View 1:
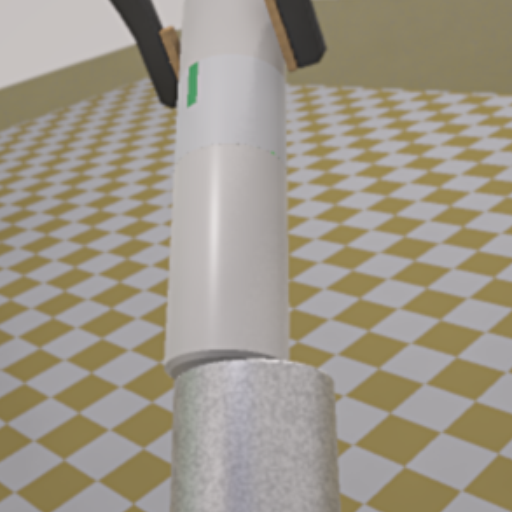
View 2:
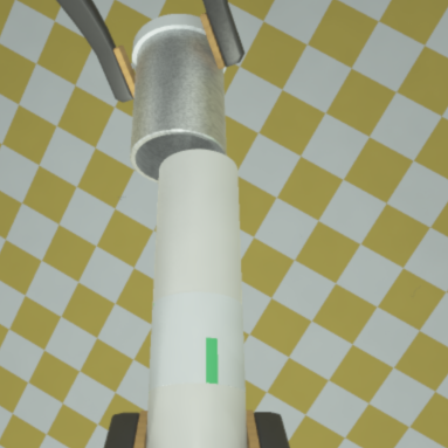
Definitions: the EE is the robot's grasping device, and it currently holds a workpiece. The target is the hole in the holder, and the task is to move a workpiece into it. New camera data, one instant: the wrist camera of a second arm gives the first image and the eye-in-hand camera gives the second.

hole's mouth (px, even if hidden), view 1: (253, 384)
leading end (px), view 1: (226, 375)
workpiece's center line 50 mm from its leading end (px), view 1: (231, 153)
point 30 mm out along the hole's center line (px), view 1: (252, 240)
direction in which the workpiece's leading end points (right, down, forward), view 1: [-0.01, 0.91, -0.42]
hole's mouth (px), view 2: (178, 160)
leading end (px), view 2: (198, 169)
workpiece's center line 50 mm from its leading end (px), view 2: (197, 327)
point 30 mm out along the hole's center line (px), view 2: (177, 247)
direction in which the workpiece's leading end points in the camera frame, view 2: [0.01, -0.87, 0.49]
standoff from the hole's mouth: 3 mm
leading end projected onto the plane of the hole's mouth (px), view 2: (198, 161)
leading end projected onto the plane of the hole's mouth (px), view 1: (226, 389)
